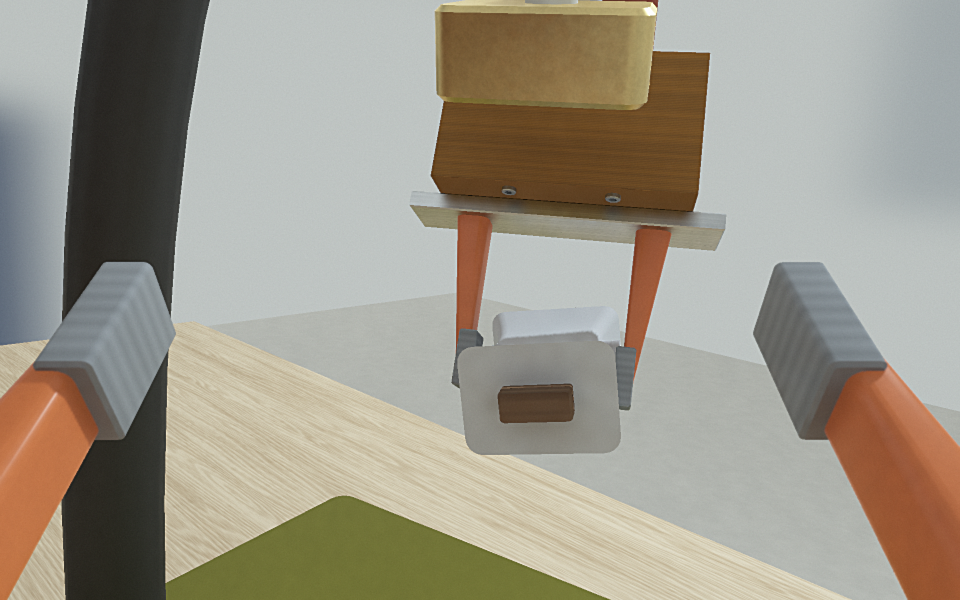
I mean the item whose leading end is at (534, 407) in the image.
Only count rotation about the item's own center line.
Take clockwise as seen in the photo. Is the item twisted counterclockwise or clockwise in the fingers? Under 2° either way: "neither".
Counterclockwise
